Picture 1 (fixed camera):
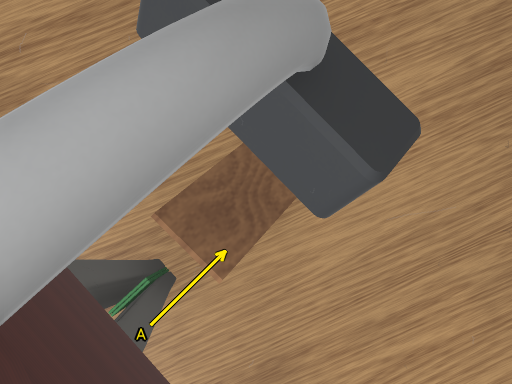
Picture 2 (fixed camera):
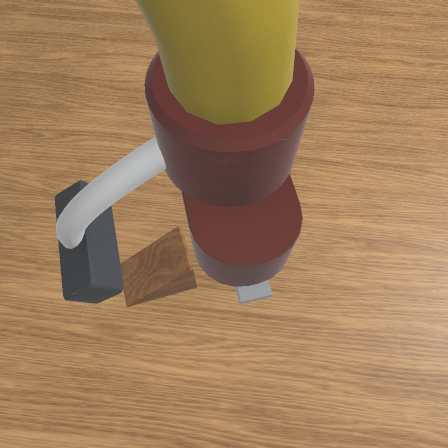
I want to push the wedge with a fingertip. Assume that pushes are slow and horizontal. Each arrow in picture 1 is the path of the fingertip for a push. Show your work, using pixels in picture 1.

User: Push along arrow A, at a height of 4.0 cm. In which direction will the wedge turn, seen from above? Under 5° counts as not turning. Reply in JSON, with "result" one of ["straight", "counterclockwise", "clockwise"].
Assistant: Center of mass: (228, 212)
Path: (151, 324) to (224, 251)
Looking along the push, its line passes 1.2 cm right of the center of mass.
Pushing on the right turns it counterclockwise.
Answer: {"result": "counterclockwise"}
